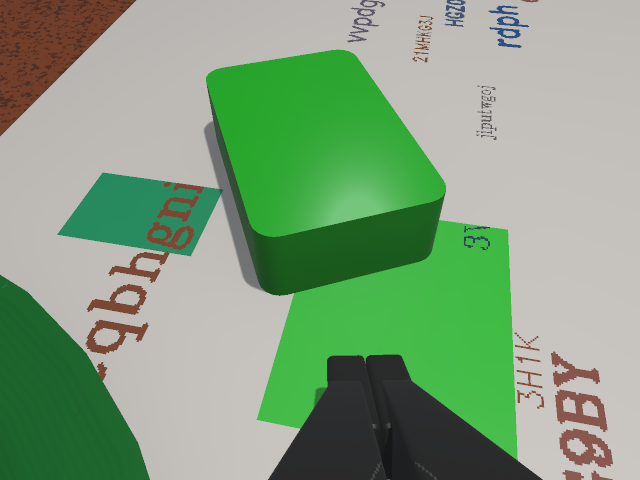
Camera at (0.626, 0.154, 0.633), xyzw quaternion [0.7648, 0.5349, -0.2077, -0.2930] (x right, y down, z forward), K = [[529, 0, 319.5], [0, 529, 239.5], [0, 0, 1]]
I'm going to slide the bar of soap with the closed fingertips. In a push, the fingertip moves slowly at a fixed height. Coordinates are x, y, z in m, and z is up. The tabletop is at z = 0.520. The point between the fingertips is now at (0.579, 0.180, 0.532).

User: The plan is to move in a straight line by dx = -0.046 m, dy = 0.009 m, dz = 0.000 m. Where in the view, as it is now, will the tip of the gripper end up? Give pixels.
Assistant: (328, 218)

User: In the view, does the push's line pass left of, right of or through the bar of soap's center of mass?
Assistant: Through it

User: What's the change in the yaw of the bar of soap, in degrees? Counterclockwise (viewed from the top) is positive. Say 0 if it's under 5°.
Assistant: 0
